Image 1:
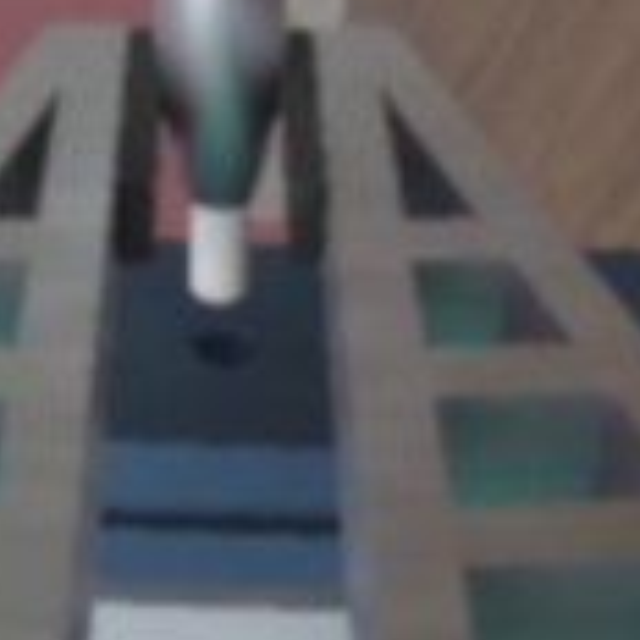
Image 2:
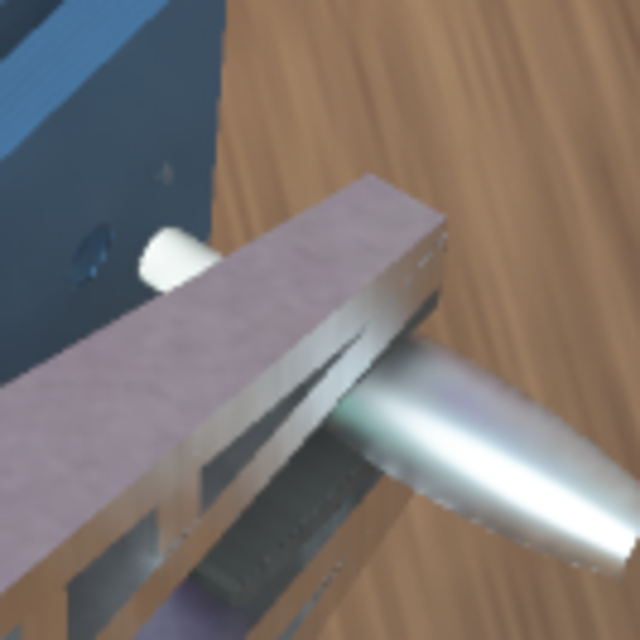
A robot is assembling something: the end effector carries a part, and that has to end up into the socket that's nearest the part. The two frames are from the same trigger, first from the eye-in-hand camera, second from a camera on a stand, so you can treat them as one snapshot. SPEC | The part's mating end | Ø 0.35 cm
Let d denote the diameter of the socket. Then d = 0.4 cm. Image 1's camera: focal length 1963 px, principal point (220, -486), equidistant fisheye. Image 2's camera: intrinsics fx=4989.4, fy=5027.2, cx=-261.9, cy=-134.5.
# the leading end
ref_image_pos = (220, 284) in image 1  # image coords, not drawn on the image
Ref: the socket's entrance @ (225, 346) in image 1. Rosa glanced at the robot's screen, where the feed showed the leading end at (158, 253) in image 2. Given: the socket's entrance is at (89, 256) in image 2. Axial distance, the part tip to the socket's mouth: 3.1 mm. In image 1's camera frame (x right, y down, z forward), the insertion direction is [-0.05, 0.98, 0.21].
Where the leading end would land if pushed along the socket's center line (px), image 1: (218, 324)
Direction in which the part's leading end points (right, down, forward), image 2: [-0.74, -0.43, 0.51]

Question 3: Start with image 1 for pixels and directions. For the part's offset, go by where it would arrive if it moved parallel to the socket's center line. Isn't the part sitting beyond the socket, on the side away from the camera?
Yes

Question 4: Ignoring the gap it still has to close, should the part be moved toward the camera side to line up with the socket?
Yes

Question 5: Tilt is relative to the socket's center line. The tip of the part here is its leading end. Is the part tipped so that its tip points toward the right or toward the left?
Its tip points toward the right.

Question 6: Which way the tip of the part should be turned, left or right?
It should be turned to the left.
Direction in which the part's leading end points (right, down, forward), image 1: [0.00, 0.97, 0.23]
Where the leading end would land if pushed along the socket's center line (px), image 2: (114, 226)
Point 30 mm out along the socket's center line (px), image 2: (526, 526)
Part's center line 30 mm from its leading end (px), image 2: (594, 514)
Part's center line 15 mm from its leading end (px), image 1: (220, 83)

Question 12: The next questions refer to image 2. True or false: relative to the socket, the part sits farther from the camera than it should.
True

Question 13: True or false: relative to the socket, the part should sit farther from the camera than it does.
False

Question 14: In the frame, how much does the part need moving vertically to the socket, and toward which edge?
2.2 mm, toward the bottom edge

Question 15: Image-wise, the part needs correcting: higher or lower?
Lower
